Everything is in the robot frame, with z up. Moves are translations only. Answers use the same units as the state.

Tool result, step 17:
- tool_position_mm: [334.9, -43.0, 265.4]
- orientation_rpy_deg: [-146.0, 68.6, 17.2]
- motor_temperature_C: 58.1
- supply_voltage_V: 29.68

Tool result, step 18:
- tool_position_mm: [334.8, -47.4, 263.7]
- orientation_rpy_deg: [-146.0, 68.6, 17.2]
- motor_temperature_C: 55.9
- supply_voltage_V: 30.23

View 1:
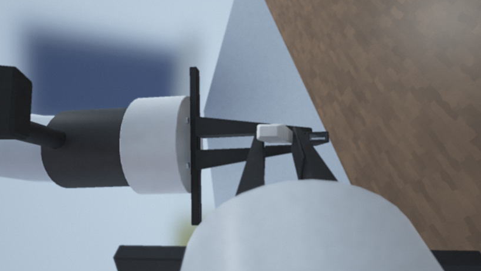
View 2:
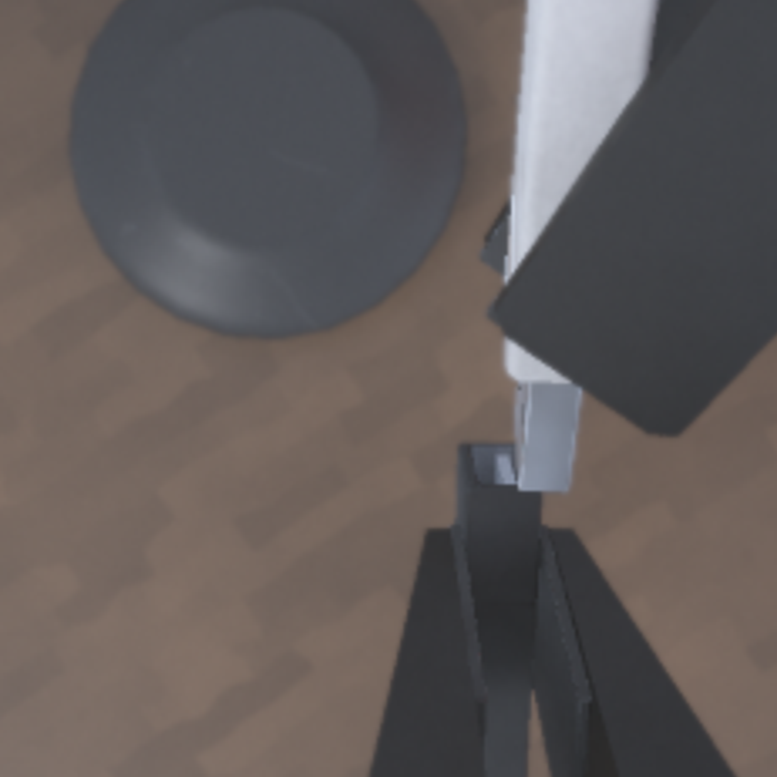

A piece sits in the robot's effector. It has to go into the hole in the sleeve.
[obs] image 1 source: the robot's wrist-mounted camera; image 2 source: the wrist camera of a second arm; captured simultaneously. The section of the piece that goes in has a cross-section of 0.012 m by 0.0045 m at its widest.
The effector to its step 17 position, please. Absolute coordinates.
[334.9, -43.0, 265.4]
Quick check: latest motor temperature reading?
55.9 C
